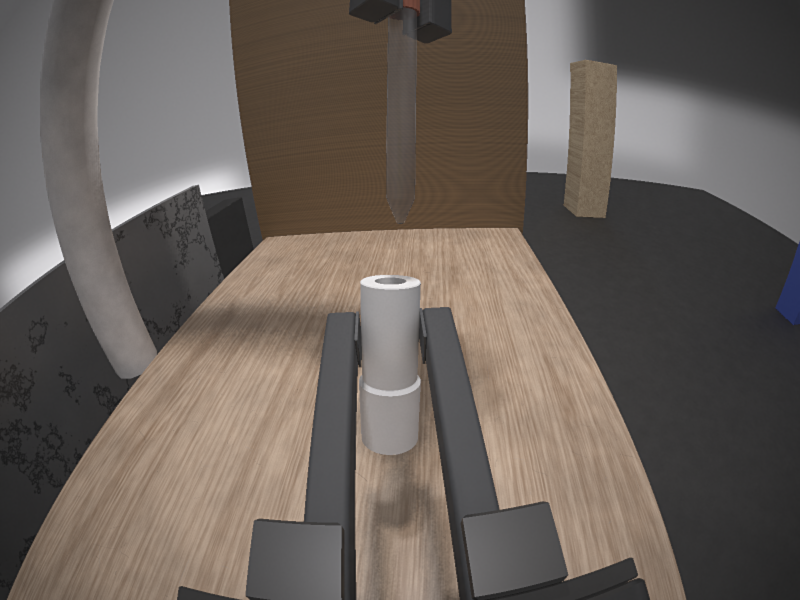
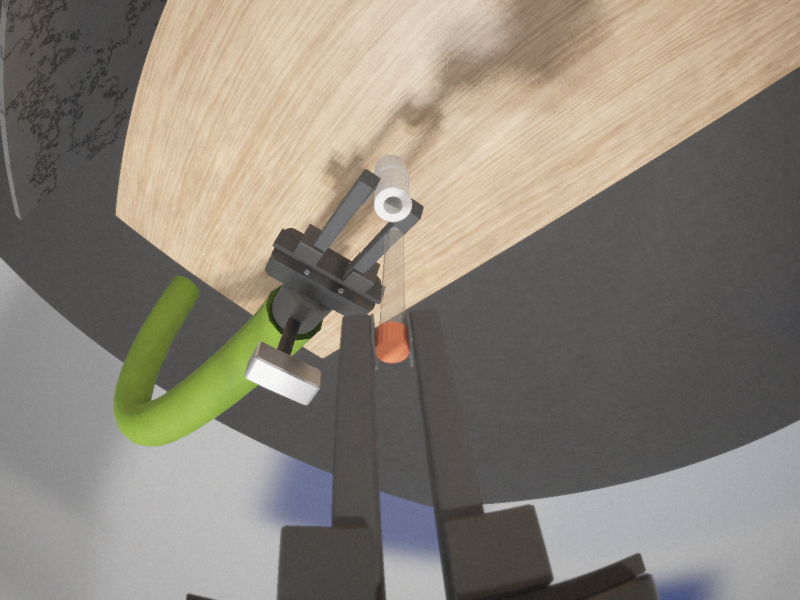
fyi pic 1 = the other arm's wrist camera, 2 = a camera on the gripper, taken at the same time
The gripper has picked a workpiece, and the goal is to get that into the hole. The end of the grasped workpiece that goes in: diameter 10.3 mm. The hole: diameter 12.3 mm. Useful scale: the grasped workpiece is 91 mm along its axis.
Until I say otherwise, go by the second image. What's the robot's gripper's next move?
Tilt the workpiece's tail end 3° to the right and 2° nearer to the camera, pivoting on its tip. Move the workpiece 5.3 mm nearer to the camera. Then guide it straight in.
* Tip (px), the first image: (400, 223)
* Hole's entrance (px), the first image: (390, 280)
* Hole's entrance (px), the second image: (393, 205)
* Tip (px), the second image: (394, 229)
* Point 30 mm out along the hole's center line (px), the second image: (394, 226)
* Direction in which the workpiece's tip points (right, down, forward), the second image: [-0.01, -0.65, 0.76]
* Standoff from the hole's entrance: 22.4 mm
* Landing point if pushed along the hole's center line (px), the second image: (393, 213)
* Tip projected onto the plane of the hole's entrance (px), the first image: (399, 283)
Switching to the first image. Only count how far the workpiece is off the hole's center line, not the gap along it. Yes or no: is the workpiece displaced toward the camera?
Yes
